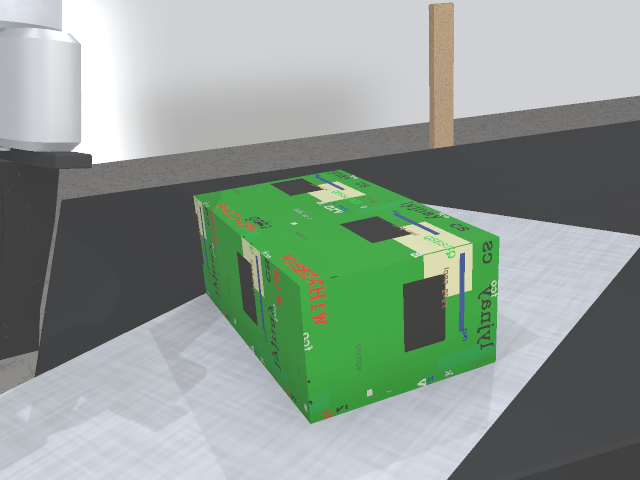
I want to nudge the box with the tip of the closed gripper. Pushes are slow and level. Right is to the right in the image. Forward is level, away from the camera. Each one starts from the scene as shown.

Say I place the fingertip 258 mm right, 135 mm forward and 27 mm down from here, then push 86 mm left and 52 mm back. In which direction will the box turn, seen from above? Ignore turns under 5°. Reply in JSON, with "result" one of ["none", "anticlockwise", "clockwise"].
{"result": "clockwise"}

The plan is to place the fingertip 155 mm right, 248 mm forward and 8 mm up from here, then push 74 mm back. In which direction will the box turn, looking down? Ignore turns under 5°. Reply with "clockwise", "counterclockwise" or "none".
none

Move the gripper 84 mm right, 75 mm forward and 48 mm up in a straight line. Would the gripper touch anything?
No

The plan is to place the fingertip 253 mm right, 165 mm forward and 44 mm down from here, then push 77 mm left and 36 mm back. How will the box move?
It slides along with almost no turn.

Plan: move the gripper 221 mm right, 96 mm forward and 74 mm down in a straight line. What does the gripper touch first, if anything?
The box

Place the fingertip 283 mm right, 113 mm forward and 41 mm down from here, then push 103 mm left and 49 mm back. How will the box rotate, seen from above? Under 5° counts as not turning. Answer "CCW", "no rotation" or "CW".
CW
